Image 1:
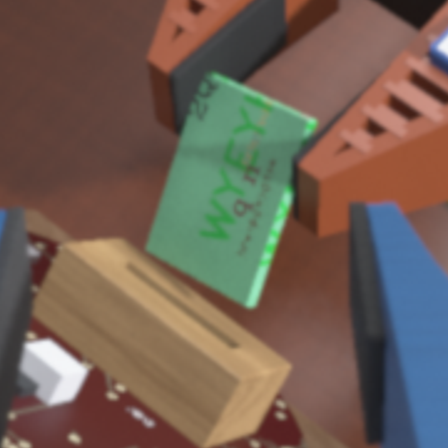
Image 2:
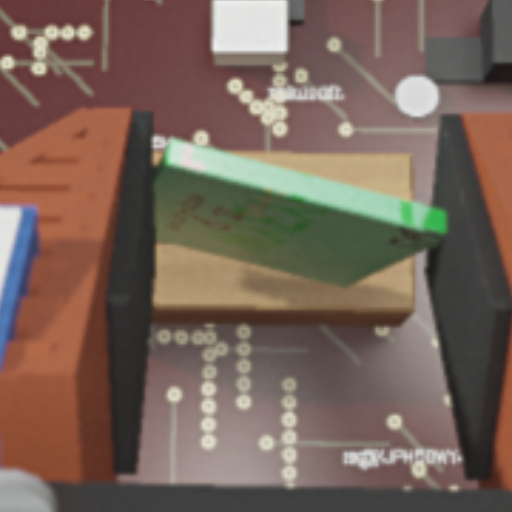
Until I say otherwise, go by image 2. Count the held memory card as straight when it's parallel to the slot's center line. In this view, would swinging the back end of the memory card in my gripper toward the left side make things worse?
No
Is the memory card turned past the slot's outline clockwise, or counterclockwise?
clockwise
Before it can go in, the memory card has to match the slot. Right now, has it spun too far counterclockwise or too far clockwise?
clockwise
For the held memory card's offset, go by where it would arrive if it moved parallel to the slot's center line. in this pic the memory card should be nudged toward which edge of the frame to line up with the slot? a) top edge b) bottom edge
a
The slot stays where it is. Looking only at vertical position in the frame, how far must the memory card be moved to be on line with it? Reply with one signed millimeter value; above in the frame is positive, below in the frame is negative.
+3.1 mm
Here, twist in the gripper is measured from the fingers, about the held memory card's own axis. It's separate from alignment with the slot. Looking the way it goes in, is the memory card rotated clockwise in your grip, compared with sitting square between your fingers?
Yes
